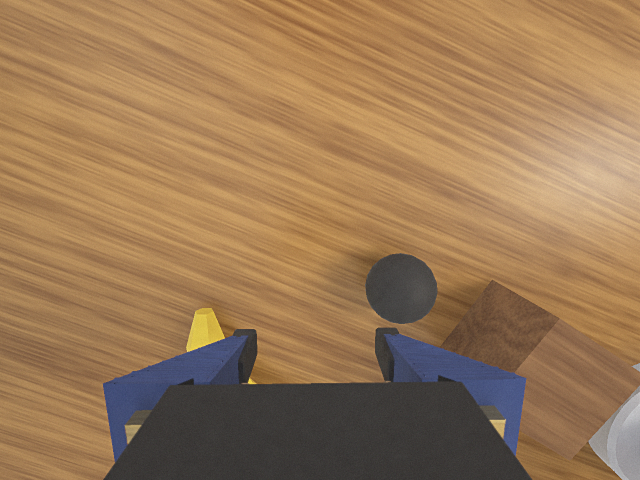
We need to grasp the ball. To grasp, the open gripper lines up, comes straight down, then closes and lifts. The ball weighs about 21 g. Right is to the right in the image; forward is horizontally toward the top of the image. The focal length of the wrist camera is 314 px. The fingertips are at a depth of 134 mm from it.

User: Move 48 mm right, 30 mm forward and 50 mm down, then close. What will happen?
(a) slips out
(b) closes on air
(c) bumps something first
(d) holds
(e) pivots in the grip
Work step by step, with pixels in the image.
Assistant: Open fingertips: [356, 247] and [444, 247]
Their height above the table: 21 mm
Way in: clear.
The fingers overlap it by 3 mm from their tips.
They meet a corner or a slope.
That's too steep for friction to hold.
Answer: a
